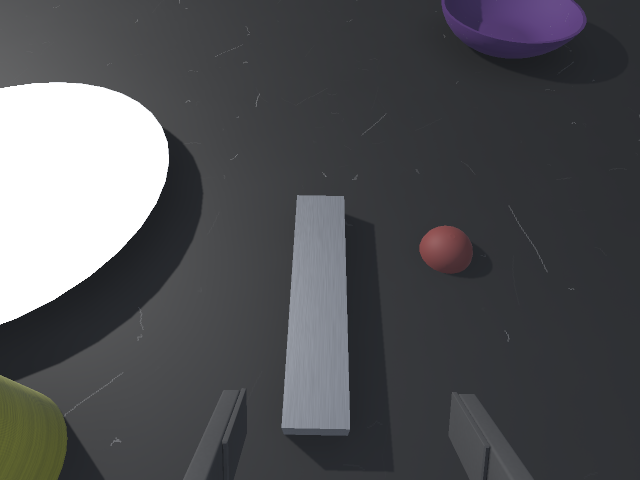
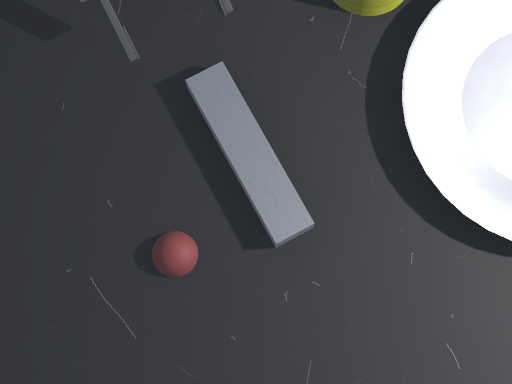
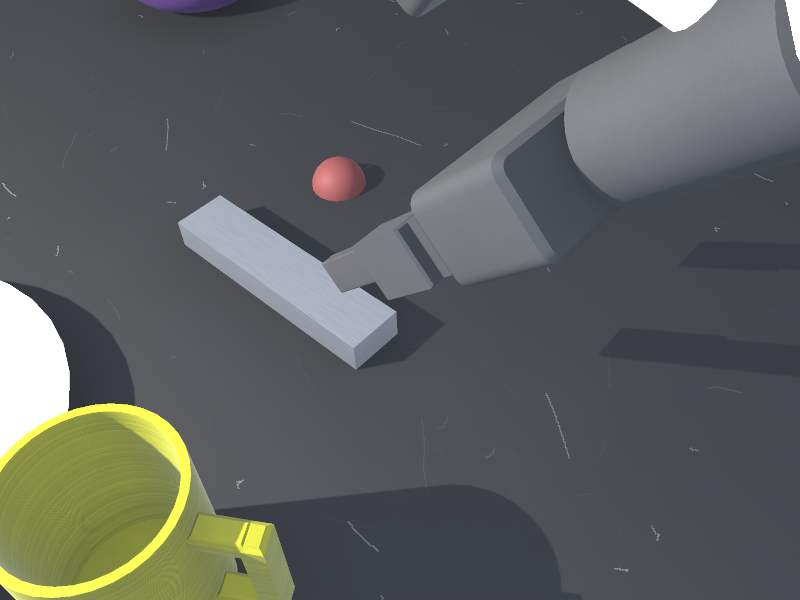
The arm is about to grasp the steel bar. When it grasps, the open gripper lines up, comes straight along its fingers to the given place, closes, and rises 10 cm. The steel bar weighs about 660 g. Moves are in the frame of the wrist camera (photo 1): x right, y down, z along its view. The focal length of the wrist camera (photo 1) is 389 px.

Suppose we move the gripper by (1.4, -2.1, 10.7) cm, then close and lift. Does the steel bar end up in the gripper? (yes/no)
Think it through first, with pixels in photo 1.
Open fingertips: (303, 297) and (412, 298)
Their height above the table: 0.8 cm
Way in: a finger hits the steel bar at (300, 322).
Answer: no

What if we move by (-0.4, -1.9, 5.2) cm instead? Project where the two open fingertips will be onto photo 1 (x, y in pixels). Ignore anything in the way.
(259, 319) and (402, 321)

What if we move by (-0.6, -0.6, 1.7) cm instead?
(240, 373) and (418, 376)

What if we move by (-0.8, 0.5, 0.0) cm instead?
(220, 426) and (423, 429)

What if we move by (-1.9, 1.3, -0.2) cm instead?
(184, 452) and (390, 456)

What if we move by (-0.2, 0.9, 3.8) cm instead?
(258, 391) and (414, 393)

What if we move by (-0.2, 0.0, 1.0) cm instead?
(247, 397) and (435, 401)

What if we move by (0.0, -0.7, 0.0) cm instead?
(247, 389) and (449, 392)

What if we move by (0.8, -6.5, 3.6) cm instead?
(281, 215) and (438, 218)
